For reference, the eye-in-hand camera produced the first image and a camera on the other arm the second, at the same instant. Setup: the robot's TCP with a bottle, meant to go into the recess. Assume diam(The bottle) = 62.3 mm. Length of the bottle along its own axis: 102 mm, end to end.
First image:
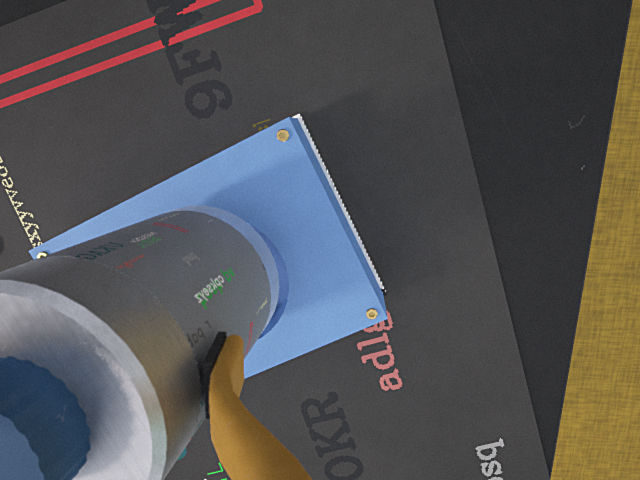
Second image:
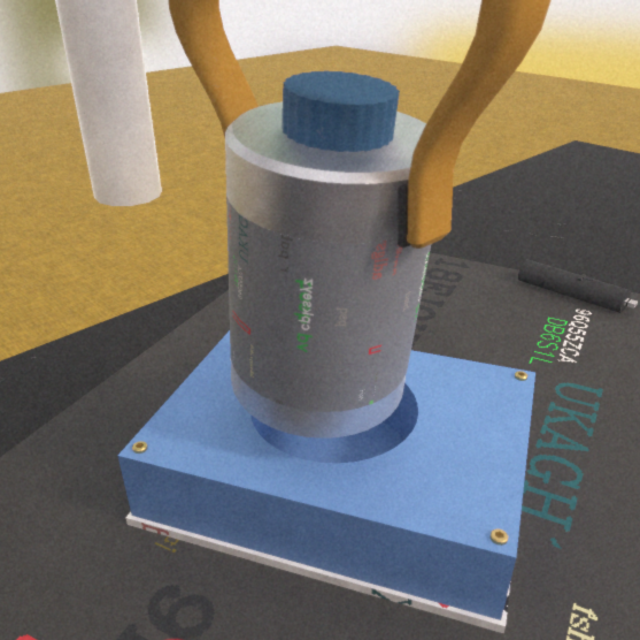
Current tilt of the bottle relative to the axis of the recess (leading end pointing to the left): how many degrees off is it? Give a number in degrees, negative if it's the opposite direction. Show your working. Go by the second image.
Leading end at [317, 380]
50 mm back along its center line: [327, 259]
If it were straight, that would be at [316, 253]
The difference has a component of 11.1 px to the right
At about 3.14 px/mm, that's 11.1 / 3.14 = 3.5 mm
Its rear end leans asin(3.5 / 50) = 4° that way, so its leading end points to the left
Answer: 4
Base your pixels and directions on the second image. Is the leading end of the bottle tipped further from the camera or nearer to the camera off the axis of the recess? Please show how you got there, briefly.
If it were straight, the bottle would be seen about 54° from end-on
It's seen about 50° from end-on
Its rear end leans 54 - 50 = 4° nearer to the camera, so its leading end points further from the camera
Answer: further
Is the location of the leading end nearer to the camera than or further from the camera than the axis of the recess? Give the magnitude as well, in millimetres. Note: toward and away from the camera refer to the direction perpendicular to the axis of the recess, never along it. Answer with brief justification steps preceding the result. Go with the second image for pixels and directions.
The second image: leading end at [317, 380], recess at [334, 405]
The first image: leading end at [207, 278], recess at [218, 284]
Let g be the gap along the axis, d the offset away from the second image's camera, and s the offset to the right in the second image
s ≈ -6.2 mm
In the second image it looks 8.8 mm out along the axis: 0.79 g + 0.61 d + 0.01 s = 8.8
In the first image it looks -4.9 mm across the axis (right is positive): 1.0 d - 0.09 s = -4.9
Solving: g = 15.4 mm, d = -5.5 mm
Answer: nearer, 5.5 mm
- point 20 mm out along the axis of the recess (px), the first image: [203, 301]
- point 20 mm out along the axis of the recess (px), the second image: [334, 361]
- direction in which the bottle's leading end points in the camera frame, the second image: [-0.07, 0.80, 0.60]
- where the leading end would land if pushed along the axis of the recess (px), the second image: [317, 413]
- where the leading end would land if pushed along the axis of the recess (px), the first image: [218, 266]
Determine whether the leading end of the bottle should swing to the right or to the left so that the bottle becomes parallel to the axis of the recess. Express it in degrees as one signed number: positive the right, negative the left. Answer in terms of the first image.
-6
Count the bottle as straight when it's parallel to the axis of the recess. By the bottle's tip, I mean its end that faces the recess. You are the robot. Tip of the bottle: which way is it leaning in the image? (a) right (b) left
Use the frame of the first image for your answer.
a
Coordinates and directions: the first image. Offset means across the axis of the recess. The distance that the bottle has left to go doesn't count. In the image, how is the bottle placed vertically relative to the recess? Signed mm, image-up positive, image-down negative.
+8.3 mm
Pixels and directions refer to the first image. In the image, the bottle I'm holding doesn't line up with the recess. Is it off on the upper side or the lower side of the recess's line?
upper
